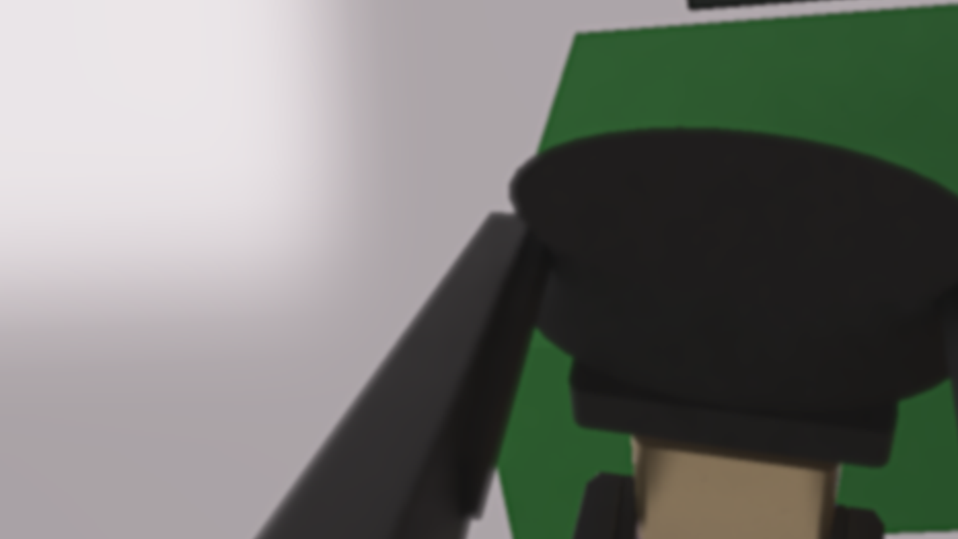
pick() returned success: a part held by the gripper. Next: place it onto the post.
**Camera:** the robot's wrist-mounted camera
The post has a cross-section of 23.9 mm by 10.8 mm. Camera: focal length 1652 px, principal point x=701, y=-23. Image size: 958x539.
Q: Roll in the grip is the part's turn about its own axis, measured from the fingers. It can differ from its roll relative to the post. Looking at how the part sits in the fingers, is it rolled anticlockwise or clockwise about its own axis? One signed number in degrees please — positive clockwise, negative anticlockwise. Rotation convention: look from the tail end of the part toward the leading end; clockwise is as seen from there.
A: 4
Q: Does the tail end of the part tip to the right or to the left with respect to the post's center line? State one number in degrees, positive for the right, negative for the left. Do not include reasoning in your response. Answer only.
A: 0
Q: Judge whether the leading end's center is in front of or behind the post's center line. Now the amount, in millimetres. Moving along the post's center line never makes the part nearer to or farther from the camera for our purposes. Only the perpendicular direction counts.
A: behind, 0.5 mm
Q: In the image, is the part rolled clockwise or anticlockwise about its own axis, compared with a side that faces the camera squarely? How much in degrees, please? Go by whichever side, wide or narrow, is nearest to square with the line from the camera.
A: clockwise, 5°
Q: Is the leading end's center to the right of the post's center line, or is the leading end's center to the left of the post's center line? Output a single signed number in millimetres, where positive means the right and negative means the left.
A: -0.2
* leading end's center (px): x=740, y=361
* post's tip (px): x=740, y=415
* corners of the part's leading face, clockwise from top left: x=605, y=260, x=901, y=298, x=889, y=471, x=570, y=427
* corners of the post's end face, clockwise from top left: x=644, y=358, x=849, y=386, x=841, y=474, x=628, y=445
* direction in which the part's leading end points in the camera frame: [0.00, 0.66, 0.75]
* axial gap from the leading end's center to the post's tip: 11.8 mm
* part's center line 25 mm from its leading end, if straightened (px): x=746, y=237
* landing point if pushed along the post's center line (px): x=738, y=411
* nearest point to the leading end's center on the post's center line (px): x=742, y=365
